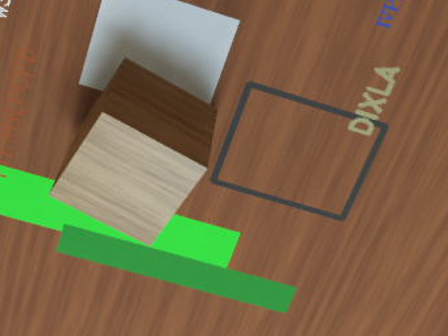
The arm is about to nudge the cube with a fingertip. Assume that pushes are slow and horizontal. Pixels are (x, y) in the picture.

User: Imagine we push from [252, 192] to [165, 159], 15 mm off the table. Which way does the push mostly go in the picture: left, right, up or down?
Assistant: left

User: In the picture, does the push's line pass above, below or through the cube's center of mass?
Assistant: Through it

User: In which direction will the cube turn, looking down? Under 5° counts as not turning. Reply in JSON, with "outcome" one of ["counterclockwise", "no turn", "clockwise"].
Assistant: {"outcome": "no turn"}
